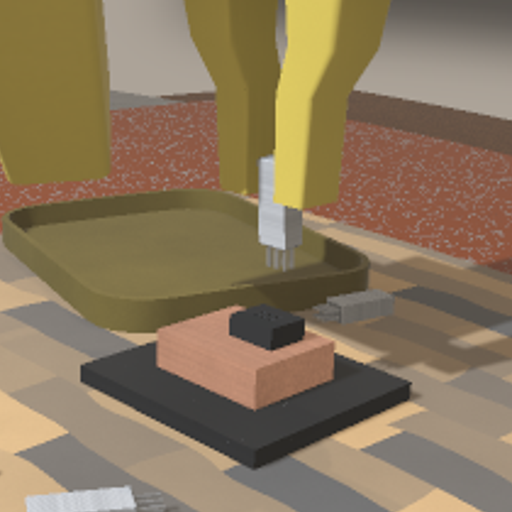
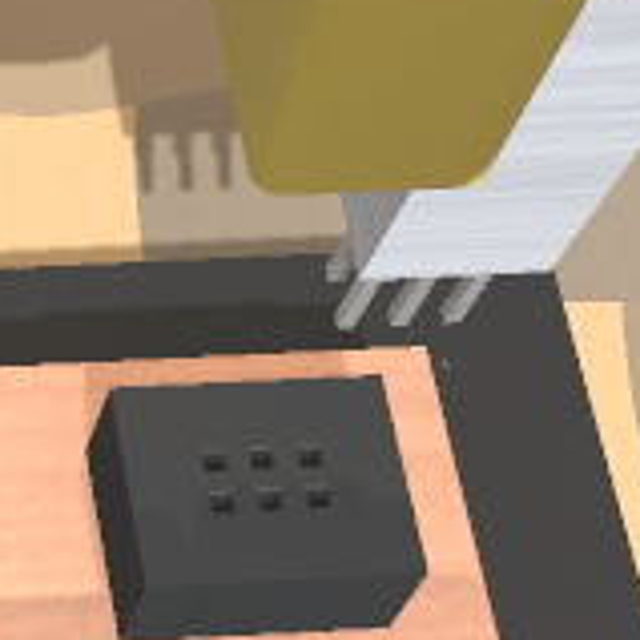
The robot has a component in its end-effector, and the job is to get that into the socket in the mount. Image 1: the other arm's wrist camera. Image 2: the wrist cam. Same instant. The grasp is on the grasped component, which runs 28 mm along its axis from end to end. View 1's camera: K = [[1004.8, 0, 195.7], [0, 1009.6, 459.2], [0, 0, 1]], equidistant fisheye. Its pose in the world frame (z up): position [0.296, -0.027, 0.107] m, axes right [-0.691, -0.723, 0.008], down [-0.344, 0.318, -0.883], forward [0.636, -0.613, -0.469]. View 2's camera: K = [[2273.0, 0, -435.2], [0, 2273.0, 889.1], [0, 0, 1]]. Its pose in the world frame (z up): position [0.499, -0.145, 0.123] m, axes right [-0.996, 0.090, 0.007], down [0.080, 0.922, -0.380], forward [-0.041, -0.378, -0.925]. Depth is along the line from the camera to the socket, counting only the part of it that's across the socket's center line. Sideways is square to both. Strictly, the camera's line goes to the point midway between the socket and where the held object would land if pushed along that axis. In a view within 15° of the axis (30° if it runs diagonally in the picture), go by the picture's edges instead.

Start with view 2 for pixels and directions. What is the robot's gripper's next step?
Swing the component's back end 2° left and 3° farther from the camera, pivoting on its tip. Move the component 1.1 mm left and 2.6 mm closer to the camera. Then guide it straight in.

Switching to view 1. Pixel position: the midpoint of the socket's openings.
(267,316)

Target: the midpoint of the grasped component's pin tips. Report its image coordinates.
(280,267)

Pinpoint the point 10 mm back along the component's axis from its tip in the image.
(280,228)

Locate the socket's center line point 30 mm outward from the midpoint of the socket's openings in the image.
(271,200)

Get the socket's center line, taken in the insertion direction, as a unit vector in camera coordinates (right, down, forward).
[-0.01, 0.88, 0.47]

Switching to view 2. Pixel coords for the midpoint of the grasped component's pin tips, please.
(392,295)

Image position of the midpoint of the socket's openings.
(266,478)

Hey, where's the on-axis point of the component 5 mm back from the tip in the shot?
(431,232)

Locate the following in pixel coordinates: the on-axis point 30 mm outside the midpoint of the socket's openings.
(484,70)

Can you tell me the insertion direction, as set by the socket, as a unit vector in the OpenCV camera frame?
[-0.01, 0.38, 0.92]

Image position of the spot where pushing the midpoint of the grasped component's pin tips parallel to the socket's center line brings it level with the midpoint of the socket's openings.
(306,450)

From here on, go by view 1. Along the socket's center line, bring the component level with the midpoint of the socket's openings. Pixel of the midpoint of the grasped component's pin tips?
(278,317)

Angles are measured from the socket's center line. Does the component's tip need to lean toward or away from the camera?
It needs to lean toward the camera.
